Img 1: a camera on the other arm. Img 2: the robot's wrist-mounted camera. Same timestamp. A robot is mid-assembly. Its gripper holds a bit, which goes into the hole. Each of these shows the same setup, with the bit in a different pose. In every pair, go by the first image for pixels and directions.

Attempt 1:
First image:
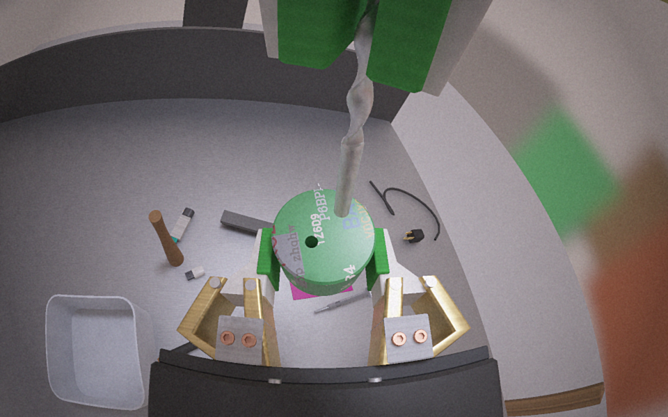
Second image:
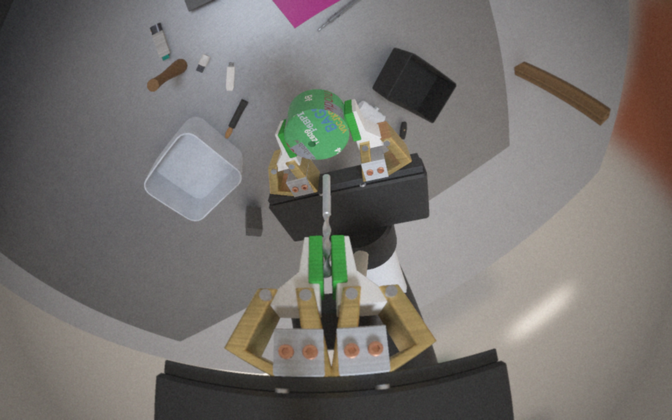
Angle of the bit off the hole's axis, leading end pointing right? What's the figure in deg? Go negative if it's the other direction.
1

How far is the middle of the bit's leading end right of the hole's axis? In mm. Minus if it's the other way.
8.6
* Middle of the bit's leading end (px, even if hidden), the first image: (341, 211)
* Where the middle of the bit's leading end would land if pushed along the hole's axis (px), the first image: (333, 248)

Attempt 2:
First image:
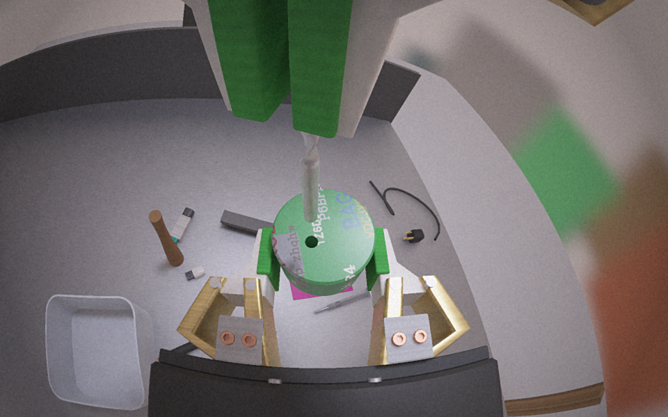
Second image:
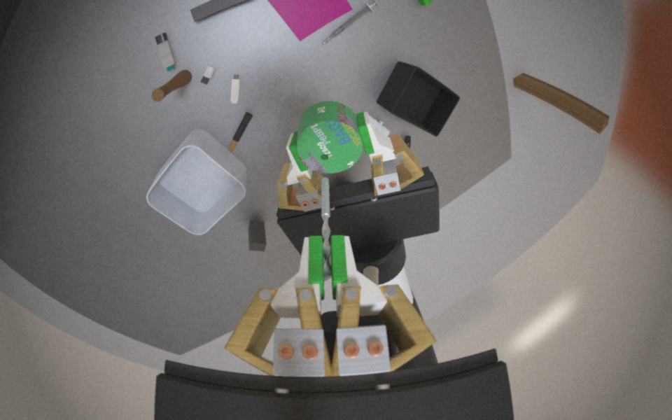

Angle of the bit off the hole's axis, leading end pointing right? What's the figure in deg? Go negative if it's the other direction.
0

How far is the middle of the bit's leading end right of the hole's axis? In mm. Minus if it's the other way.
0.0
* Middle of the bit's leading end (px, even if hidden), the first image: (310, 217)
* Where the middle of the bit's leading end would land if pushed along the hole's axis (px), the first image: (311, 241)

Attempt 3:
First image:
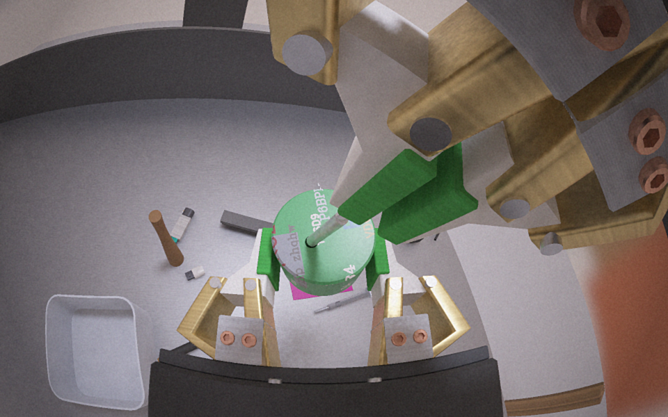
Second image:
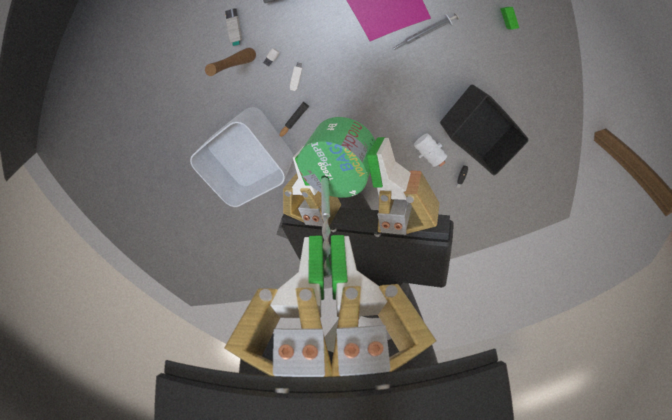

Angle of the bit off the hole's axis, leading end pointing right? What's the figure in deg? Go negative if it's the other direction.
-20

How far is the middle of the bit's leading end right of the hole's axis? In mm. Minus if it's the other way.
0.1
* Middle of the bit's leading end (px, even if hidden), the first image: (311, 241)
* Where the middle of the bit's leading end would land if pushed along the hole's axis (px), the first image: (311, 241)
